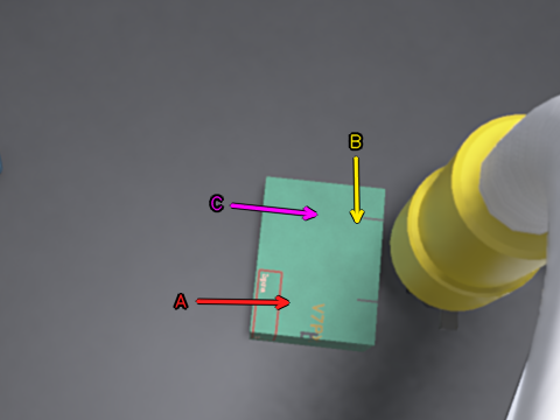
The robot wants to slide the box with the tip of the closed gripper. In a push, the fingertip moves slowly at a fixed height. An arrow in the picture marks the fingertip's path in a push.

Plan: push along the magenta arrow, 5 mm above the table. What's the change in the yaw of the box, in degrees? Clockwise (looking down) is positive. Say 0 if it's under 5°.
28
